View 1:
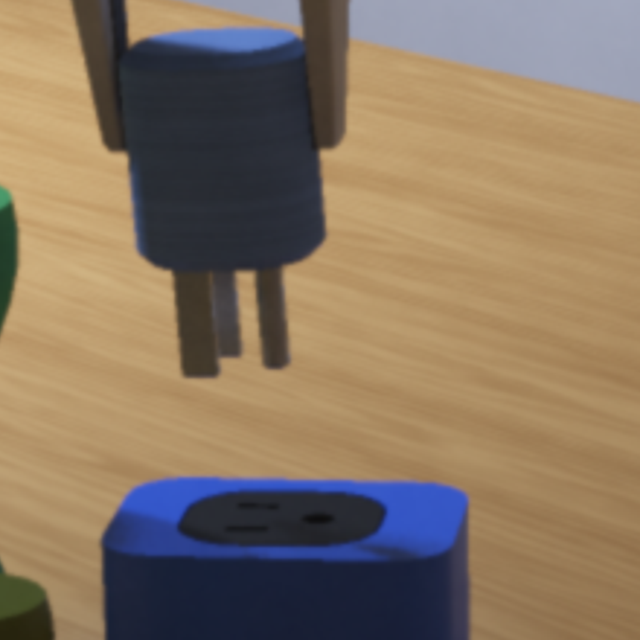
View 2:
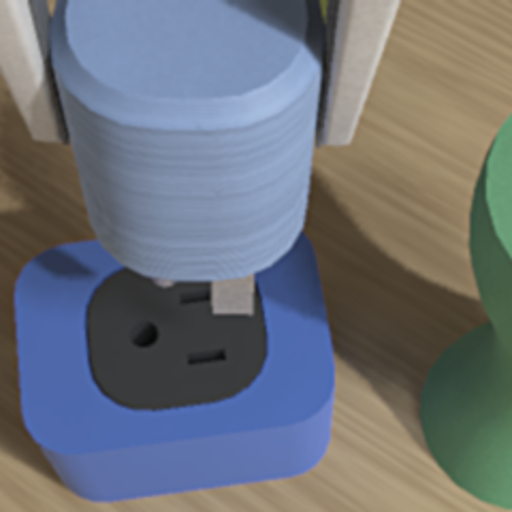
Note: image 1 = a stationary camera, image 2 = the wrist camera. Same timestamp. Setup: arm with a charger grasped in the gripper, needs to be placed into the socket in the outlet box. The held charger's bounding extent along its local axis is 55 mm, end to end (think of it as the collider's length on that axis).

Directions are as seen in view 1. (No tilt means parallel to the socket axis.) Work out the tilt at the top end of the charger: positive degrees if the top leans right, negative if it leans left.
-3°
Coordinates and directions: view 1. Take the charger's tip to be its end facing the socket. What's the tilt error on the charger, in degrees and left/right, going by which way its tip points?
3° right
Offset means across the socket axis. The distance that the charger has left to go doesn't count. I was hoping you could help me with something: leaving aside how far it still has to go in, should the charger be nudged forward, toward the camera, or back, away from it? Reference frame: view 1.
forward
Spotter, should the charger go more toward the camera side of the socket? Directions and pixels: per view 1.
Yes
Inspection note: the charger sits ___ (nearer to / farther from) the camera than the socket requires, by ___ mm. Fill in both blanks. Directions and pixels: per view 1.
Farther from, 5.2 mm
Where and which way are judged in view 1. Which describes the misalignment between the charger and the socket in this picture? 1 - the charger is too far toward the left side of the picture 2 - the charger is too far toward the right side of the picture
1
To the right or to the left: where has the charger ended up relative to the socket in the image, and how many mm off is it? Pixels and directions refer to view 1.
To the left, 6.0 mm
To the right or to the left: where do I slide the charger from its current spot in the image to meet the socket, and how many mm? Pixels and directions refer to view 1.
To the right, 6.0 mm
